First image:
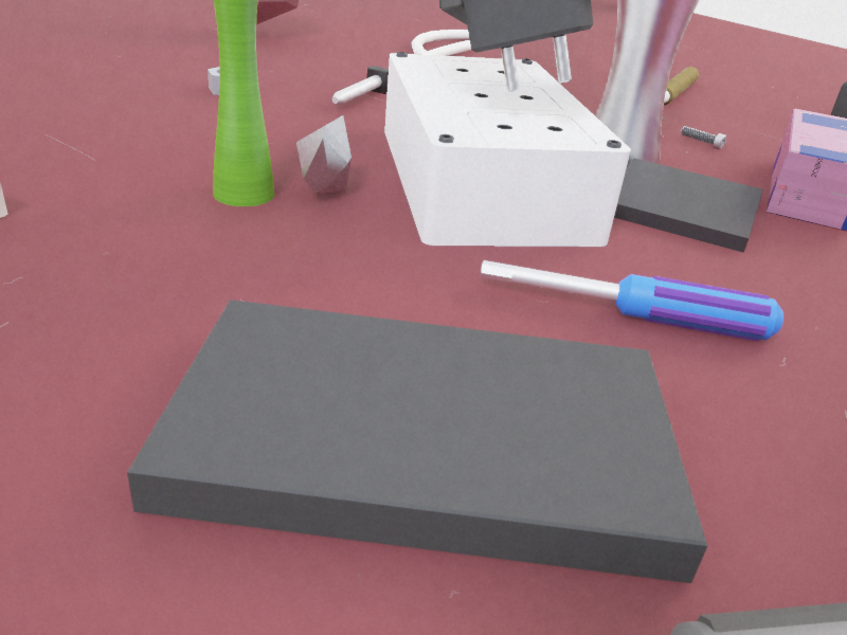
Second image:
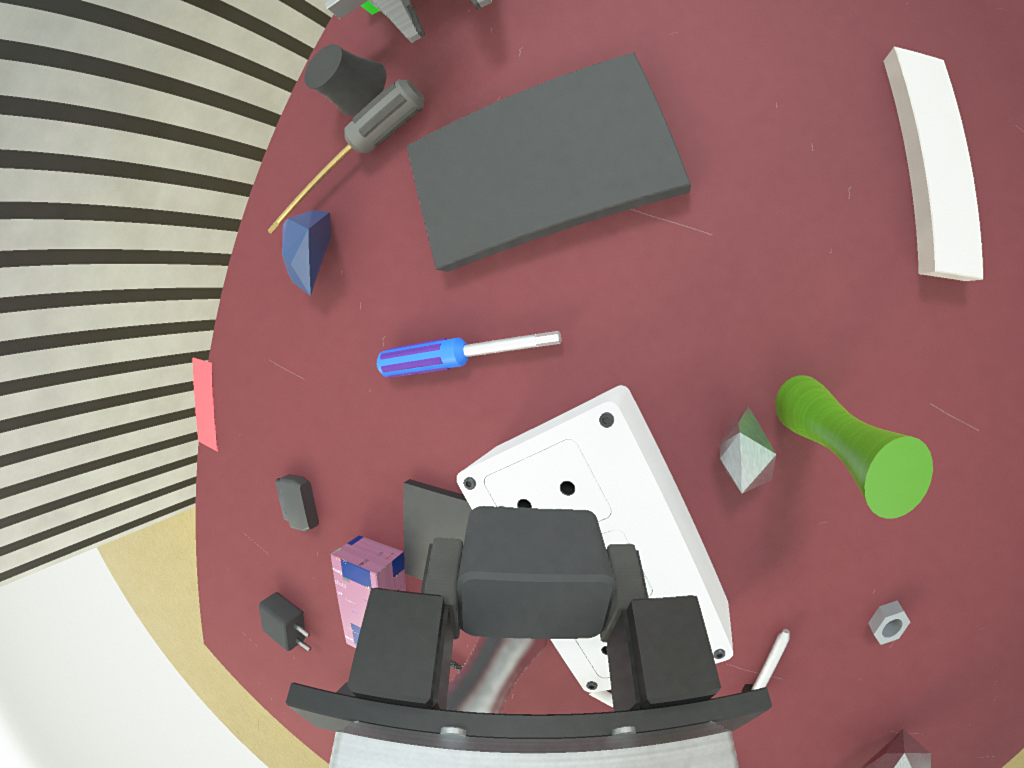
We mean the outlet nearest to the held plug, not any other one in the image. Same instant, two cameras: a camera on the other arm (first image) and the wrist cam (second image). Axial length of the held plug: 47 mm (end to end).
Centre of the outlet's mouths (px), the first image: (529, 127)
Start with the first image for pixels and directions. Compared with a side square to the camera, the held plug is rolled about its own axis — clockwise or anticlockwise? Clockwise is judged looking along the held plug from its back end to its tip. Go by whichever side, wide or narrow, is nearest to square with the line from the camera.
Clockwise
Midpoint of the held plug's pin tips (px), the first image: (538, 86)
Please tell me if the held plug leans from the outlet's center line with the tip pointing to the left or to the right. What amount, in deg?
18° right
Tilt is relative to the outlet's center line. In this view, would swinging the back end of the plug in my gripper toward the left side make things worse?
Yes
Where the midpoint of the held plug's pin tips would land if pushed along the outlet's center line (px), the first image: (531, 129)
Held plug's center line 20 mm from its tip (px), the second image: (532, 547)
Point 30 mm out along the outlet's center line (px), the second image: (517, 534)
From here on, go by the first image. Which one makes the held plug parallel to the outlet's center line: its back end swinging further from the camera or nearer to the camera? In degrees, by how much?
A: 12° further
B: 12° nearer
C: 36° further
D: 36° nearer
B
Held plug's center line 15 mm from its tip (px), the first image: (532, 41)
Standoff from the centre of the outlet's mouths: 15.3 mm
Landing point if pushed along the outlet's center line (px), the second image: (543, 494)
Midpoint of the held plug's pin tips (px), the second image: (530, 511)
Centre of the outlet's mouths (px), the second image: (545, 497)
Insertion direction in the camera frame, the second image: [0.34, -0.15, 0.93]
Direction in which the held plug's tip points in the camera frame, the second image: [-0.01, -0.29, 0.96]
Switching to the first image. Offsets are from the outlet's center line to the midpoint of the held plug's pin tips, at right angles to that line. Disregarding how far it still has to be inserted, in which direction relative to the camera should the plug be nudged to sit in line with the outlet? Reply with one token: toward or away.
away
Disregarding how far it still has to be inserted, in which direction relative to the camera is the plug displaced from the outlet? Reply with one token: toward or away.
toward
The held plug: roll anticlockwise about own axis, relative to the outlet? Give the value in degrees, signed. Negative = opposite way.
-35
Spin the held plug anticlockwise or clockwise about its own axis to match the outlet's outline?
Anticlockwise
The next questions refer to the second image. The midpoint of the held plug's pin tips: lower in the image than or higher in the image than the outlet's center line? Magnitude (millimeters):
1.1 mm higher
